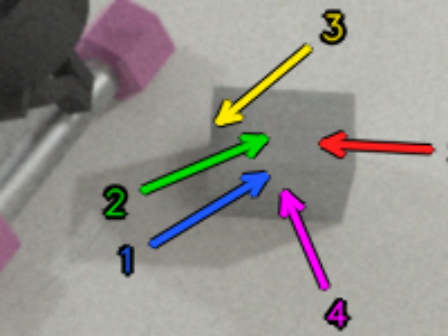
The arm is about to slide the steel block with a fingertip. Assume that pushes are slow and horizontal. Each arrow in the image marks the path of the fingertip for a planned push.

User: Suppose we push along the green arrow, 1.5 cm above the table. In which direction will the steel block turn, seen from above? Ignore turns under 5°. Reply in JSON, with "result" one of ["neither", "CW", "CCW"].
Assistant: {"result": "CW"}
